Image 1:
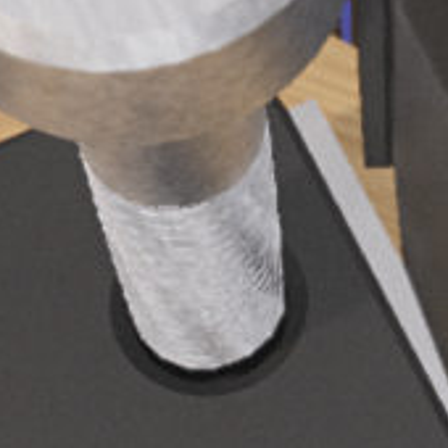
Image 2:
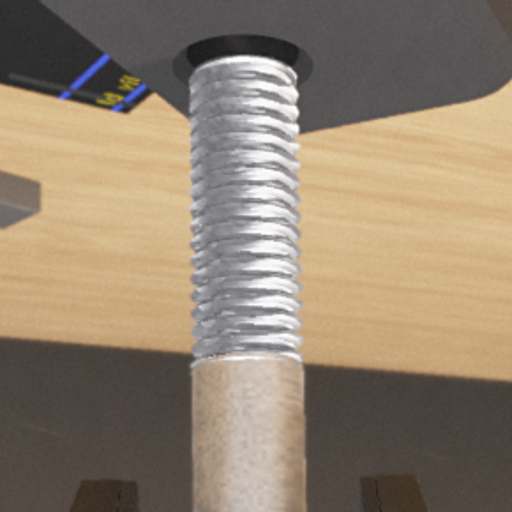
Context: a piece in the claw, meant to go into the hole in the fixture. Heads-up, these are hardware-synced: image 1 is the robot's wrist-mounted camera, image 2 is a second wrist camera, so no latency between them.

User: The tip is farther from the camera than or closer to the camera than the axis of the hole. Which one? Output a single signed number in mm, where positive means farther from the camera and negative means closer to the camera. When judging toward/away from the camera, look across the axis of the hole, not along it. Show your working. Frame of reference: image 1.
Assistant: Image 1: tip at [208, 297], hole at [209, 301]
Image 2: tip at [243, 76], hole at [242, 68]
Let g be the gap along the axis, d the offset away from image 1's camera, and s the offset to the right in image 1
s ≈ 0.0 mm
In image 1 it looks 0.5 mm out along the axis: 0.34 g + 0.94 d = 0.5
In image 2 it looks 1.2 mm out along the axis: 0.9 g + 0.42 d + 0.09 s = 1.2
Solving: g = 1.3 mm, d = 0.1 mm
Final answer: 0.1
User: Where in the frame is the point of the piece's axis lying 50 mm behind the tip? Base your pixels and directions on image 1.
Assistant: [163, 84]
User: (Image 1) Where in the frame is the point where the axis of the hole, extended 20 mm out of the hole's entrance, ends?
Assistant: [194, 229]
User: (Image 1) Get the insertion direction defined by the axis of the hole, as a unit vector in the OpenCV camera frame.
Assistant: [-0.05, 0.37, 0.93]
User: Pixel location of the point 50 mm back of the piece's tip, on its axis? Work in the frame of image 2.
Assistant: [248, 419]
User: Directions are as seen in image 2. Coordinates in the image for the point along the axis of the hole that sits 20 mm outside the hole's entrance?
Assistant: [245, 202]
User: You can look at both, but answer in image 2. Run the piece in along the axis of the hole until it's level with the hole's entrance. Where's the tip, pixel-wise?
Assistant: [243, 68]
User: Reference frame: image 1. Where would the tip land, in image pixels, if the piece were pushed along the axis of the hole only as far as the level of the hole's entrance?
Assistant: [209, 301]
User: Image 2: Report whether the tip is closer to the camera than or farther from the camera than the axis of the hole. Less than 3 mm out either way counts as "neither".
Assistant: neither
